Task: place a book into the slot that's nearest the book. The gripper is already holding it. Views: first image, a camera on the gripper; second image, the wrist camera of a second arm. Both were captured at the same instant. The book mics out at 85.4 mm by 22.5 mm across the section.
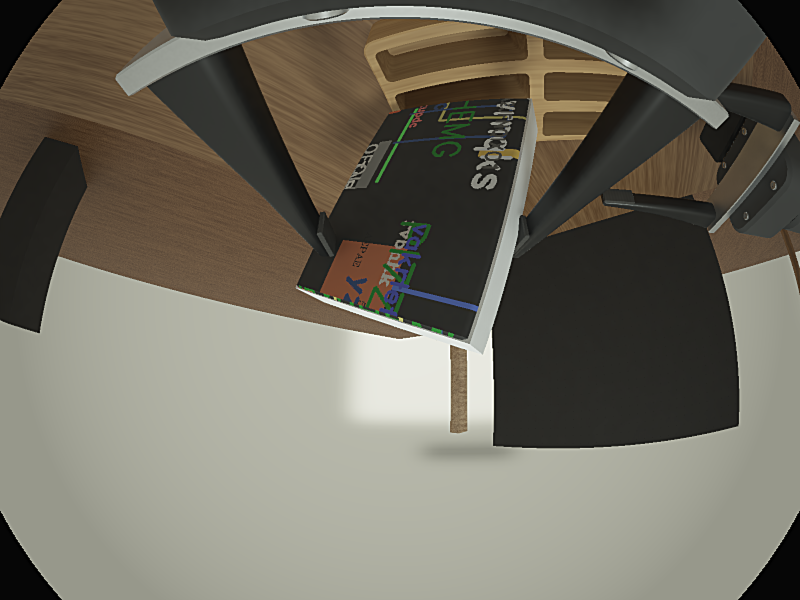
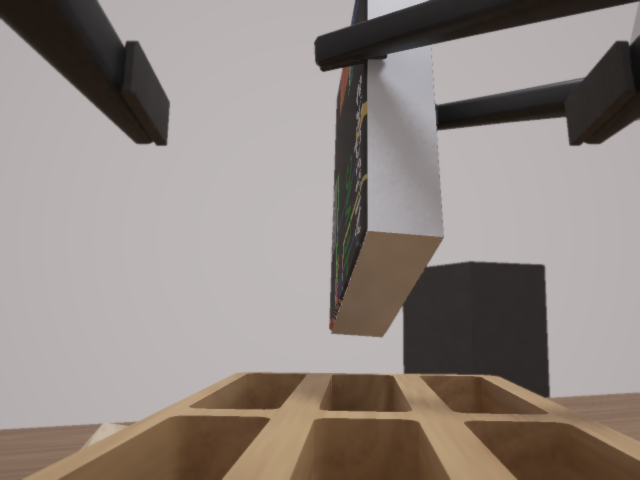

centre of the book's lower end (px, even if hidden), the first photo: (458, 116)
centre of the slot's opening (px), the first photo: (464, 94)
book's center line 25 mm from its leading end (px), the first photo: (446, 145)
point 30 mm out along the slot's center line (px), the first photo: (471, 121)
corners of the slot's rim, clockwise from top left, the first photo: (393, 95), (529, 72), (530, 101), (405, 120)
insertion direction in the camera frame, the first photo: [0.02, -0.96, 0.30]
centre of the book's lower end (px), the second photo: (376, 294)
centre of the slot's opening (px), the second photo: (363, 388)
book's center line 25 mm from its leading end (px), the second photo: (376, 228)
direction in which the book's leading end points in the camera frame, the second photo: [-0.04, 0.88, -0.47]
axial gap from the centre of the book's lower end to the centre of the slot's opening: 30 mm
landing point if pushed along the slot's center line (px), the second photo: (376, 386)
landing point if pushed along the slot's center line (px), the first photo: (452, 91)
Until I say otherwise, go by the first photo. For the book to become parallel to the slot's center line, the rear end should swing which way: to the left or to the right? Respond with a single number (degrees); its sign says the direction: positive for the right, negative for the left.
21
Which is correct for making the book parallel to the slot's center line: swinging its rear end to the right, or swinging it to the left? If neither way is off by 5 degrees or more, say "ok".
right
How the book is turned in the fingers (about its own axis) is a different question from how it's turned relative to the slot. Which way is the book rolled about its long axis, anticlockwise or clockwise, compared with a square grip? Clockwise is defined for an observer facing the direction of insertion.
anticlockwise
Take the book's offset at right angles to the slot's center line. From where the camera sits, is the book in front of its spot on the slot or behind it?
in front
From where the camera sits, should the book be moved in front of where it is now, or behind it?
behind
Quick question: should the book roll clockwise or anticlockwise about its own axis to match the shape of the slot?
clockwise
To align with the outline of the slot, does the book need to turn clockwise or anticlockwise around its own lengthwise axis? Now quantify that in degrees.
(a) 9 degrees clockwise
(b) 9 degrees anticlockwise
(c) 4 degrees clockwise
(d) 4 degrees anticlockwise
a
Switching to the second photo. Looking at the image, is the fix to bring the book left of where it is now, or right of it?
The fix is to bring it left.
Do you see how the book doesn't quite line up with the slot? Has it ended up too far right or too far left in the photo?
It's ended up too far right.
